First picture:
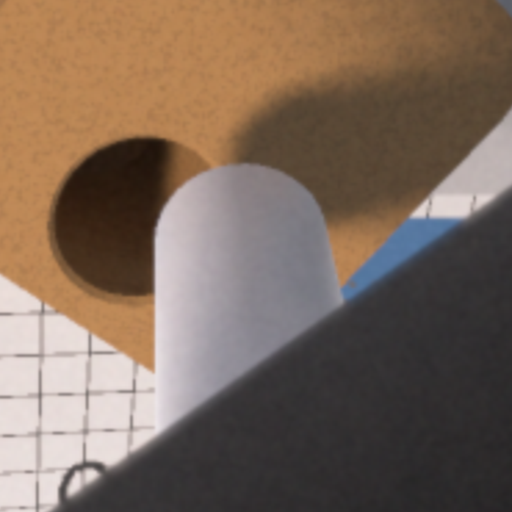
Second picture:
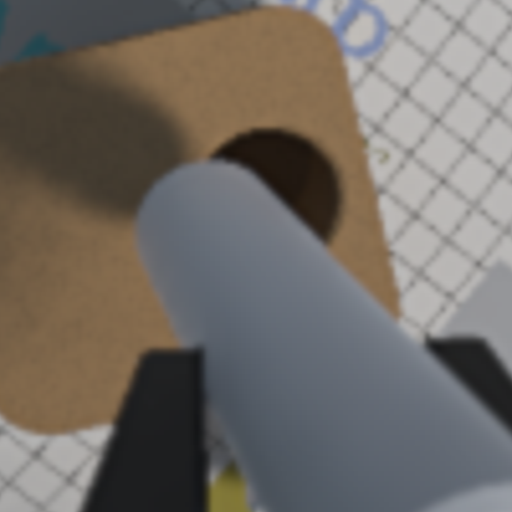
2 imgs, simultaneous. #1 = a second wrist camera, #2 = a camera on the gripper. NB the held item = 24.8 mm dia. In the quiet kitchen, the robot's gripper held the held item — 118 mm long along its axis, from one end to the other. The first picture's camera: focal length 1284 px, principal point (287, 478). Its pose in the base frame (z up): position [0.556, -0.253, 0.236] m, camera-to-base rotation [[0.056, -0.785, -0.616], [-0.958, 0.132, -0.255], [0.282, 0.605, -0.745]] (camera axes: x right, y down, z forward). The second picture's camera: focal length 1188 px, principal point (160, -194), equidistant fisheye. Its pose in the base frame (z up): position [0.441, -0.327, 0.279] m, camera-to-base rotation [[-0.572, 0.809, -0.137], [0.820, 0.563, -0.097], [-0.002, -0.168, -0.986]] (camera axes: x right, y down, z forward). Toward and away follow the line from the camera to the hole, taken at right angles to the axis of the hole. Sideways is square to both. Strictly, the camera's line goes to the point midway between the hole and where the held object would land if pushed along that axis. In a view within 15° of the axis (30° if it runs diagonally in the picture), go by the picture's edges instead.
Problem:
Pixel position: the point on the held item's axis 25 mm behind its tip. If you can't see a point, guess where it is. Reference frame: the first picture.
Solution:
(251, 328)
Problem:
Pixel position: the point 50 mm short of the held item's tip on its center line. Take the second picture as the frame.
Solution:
(279, 335)
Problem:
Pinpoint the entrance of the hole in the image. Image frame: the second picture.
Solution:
(267, 199)
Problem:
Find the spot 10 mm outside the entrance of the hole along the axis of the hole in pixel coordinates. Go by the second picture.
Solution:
(272, 208)
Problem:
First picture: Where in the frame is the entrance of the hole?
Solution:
(143, 223)
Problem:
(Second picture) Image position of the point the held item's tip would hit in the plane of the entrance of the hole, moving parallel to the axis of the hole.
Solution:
(200, 205)
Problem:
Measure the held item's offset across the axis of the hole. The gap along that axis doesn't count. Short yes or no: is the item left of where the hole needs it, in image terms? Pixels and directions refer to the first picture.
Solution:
No
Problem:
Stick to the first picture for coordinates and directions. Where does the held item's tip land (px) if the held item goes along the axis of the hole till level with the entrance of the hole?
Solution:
(204, 171)
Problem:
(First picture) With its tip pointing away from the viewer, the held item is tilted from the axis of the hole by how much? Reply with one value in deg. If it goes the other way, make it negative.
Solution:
5
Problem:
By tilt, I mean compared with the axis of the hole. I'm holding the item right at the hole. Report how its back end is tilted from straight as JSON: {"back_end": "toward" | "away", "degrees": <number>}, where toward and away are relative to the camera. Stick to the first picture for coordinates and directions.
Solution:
{"back_end": "toward", "degrees": 5}
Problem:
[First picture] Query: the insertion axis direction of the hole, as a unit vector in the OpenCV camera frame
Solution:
[-0.28, -0.60, 0.74]
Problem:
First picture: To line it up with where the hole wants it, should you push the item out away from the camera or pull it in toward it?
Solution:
Push out
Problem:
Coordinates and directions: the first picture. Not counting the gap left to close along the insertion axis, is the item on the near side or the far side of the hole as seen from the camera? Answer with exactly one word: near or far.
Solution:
near
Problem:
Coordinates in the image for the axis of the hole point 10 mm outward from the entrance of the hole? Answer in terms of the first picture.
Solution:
(155, 252)
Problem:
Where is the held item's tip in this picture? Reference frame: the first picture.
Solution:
(241, 238)
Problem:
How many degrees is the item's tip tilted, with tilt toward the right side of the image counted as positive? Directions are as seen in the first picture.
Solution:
11°
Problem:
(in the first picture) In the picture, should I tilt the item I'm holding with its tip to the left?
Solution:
Yes
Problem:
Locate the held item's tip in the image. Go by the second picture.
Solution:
(204, 226)
